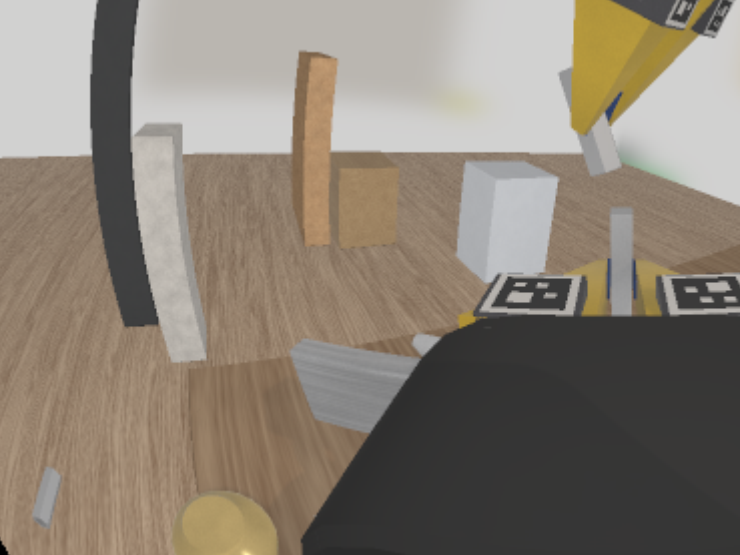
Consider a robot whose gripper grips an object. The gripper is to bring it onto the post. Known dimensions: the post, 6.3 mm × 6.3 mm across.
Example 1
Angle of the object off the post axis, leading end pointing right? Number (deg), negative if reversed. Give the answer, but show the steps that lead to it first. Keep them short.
Leading end at x=606, y=171
10 mm back along its center line: x=597, y=143
If it were straight, that would be at x=606, y=142
The difference has a component of 8.5 px left
At about 2.89 px/mm, that's 8.5 / 2.89 = 2.9 mm
Its tail end leans asin(2.9 / 10) = 17° that way, so its leading end points right
Answer: 17

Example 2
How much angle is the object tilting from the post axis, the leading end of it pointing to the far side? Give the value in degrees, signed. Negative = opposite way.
-7

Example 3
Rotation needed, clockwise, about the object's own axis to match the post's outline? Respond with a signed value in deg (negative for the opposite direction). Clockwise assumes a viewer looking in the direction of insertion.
1

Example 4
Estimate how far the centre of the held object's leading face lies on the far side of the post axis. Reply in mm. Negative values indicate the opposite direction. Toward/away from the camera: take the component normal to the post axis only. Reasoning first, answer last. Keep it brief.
Leading end at x=606, y=171, post at x=621, y=211
Gap along the axis ≈ 4.3 mm
Pushed straight on, it lands at x=606, y=182
Its miss has a component of 28.1 px to the far side
Scale that way ≈ 0.92 px/mm
Offset = 28.1 / 0.92 = 30.5 mm
Answer: 30.5
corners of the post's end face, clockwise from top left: x=610, y=207, x=632, y=207, x=632, y=214, x=610, y=214
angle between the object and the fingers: 46 deg
